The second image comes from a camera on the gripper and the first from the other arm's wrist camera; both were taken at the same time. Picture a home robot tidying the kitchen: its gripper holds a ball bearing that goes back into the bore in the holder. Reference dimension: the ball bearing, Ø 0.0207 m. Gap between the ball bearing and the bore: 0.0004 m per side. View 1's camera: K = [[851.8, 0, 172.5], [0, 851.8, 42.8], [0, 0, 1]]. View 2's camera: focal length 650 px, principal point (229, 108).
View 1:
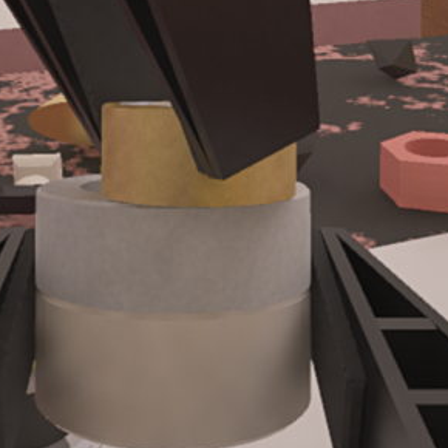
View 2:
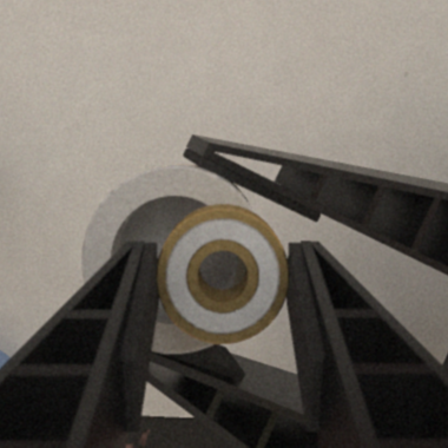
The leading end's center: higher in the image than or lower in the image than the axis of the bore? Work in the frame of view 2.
lower

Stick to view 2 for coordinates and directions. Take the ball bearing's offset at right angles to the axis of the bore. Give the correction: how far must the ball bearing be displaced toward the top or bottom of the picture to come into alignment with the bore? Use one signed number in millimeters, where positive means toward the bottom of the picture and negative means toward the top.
-1.0 mm

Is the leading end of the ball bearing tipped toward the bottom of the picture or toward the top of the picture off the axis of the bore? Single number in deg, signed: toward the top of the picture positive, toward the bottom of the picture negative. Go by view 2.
0

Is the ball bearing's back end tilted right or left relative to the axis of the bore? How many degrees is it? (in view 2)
0°
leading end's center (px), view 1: (198, 192)
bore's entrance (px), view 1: (173, 185)
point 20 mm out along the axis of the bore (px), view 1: (173, 13)
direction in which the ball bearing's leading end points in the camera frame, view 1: [0.00, 1.00, -0.05]
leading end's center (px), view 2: (222, 265)
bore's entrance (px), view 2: (174, 259)
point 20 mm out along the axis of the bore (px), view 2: (163, 283)
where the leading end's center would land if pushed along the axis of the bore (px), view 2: (222, 265)
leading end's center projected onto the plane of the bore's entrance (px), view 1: (198, 194)

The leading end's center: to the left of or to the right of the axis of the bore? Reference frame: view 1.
right

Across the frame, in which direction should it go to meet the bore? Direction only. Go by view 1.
left
